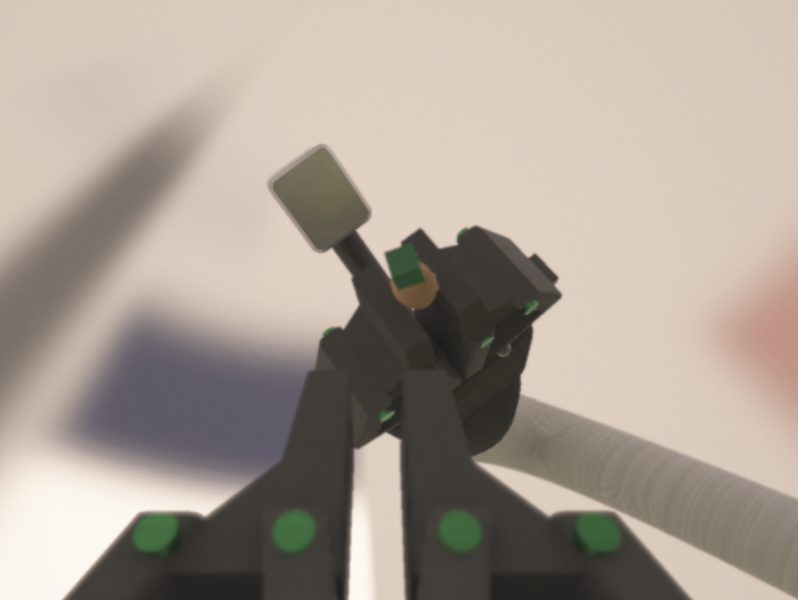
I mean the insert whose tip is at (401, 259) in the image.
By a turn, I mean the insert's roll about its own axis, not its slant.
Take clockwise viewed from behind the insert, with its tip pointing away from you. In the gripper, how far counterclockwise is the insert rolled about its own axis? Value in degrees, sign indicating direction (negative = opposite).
+20.1
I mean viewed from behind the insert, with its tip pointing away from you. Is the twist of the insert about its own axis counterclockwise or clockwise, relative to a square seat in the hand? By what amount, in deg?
20.1 deg counterclockwise
